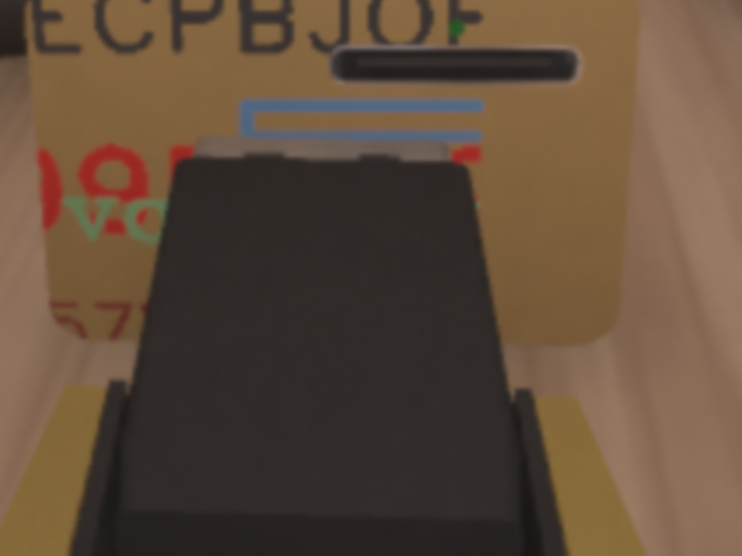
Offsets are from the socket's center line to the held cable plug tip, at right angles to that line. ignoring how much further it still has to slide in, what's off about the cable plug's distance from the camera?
it's too far
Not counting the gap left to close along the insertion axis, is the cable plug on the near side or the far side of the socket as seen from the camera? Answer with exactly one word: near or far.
far
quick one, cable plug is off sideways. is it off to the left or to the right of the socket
to the left
